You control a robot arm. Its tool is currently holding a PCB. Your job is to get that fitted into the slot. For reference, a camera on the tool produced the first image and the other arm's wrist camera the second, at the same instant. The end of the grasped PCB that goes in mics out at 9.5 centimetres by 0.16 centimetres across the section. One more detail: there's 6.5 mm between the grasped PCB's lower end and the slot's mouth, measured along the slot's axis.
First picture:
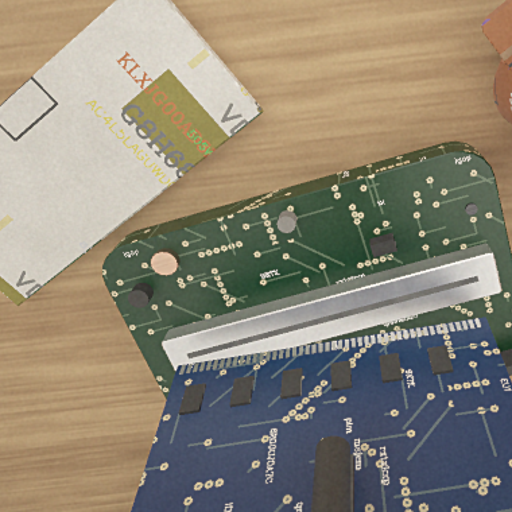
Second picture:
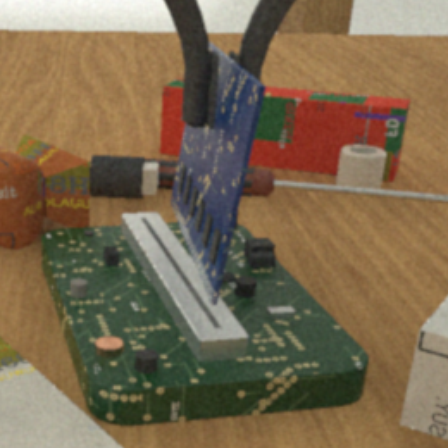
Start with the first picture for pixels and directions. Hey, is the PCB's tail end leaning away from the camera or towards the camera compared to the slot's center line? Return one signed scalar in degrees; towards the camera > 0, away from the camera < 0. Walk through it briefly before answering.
If it were straight, the PCB would be seen about 36° from end-on
It's seen about 44° from end-on
Its tail end leans 44 - 36 = 8° away from the camera, so its leading end points towards the camera
Final answer: -8

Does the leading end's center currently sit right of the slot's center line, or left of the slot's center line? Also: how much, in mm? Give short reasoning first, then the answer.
Leading end at (332, 342), slot at (330, 318)
Gap along the axis ≈ 6.5 mm
Pushed straight in, it lands at (332, 330)
Its miss has a component of 3.1 px right
Scale that way ≈ 3.18 px/mm
Offset = 3.1 / 3.18 = 1.0 mm
Final answer: Right, 1.0 mm

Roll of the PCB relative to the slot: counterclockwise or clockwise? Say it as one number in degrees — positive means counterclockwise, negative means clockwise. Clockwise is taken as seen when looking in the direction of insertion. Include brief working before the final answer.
Across its leading end, its midline runs from (186, 365) to (477, 319)
Matched to the slot, that would run from (193, 379) to (475, 304)
So it's rolled about 8° clockwise
Final answer: -8

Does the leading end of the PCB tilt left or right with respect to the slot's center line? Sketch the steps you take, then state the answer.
Leading end at (332, 342)
30 mm back along its center line: (334, 427)
If it were straight, that would be at (329, 416)
The difference has a component of 5.6 px right
At about 3.94 px/mm, that's 5.6 / 3.94 = 1.4 mm
Its tail end leans asin(1.4 / 30) = 3° that way, so its leading end points left
Final answer: Left

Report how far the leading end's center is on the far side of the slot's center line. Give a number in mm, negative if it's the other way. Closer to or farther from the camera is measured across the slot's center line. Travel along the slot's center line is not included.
4.4
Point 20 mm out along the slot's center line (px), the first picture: (328, 359)
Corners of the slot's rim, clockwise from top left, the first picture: (192, 352), (471, 277), (472, 282), (194, 357)
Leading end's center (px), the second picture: (190, 247)
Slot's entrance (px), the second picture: (175, 265)
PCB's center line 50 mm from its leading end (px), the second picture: (221, 94)
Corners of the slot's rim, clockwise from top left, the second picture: (141, 219), (147, 219), (219, 324), (212, 325)
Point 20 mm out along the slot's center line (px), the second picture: (178, 208)
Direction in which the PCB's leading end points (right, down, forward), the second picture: [-0.15, 0.89, 0.44]
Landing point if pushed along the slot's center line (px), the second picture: (188, 265)
